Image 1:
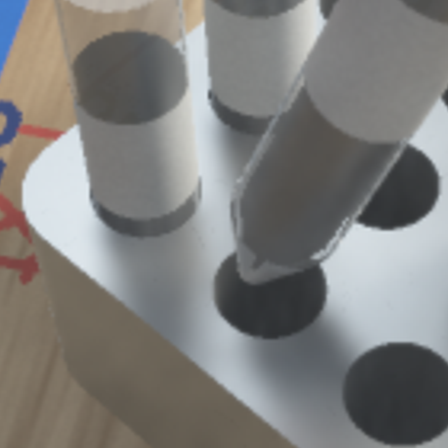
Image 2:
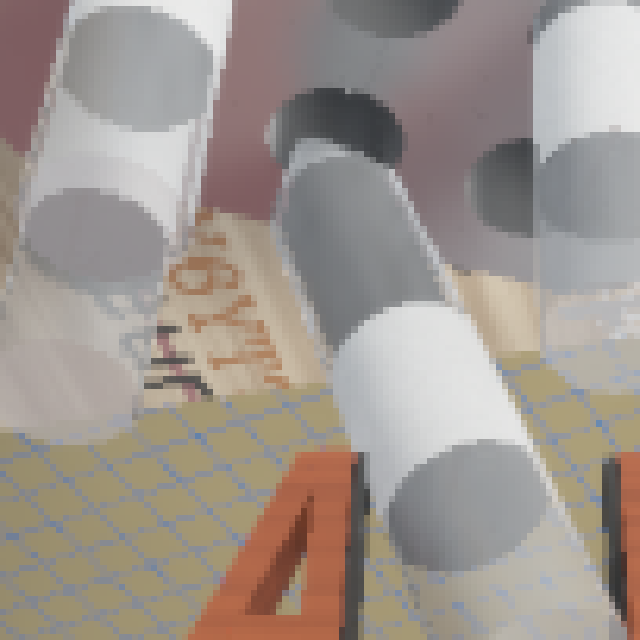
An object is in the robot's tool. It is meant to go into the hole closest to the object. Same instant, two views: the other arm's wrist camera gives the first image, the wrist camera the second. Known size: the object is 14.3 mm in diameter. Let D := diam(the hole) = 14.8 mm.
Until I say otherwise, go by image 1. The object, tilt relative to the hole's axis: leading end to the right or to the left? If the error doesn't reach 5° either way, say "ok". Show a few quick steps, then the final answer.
Leading end at [252, 272]
50 mm back along its center line: [406, 22]
If it were straight, that would be at [239, 3]
The difference has a component of 167.8 px to the right
At about 9.86 px/mm, that's 167.8 / 9.86 = 17.0 mm
Its rear end leans asin(17.0 / 50) = 20° that way, so its leading end points to the left
=> left
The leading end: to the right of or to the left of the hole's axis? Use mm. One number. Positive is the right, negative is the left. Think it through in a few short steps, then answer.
Leading end at [252, 272], hole at [269, 289]
Gap along the axis ≈ 2.0 mm
Pushed straight in, it lands at [252, 280]
Its miss has a component of 16.9 px to the left
Scale that way ≈ 7.78 px/mm
Offset = 16.9 / 7.78 = 2.2 mm
=> -2.2
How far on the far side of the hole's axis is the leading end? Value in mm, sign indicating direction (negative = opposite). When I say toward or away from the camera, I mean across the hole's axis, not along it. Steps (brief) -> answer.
Image 1: leading end at [252, 272], hole at [269, 289]
Image 2: leading end at [311, 151], hole at [336, 140]
Let g be the gap along the axis, d the offset away from image 1's camera, and s the offset to the right in image 1
s ≈ -2.2 mm
In image 1 it looks 2.2 mm out along the axis: 0.53 g + 0.85 d + 0.01 s = 2.2
In image 2 it looks 1.4 mm out along the axis: 0.66 g - 0.62 d - 0.43 s = 1.4
Solving: g = 2.0 mm, d = 1.4 mm
=> +1.4
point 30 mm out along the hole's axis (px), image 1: [265, 147]
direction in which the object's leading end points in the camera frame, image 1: [-0.36, 0.45, 0.82]
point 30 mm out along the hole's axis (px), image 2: [315, 342]
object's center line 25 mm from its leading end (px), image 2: [368, 282]
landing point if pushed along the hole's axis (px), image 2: [312, 139]
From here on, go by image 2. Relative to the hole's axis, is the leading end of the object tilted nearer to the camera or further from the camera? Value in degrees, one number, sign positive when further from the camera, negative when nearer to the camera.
+11
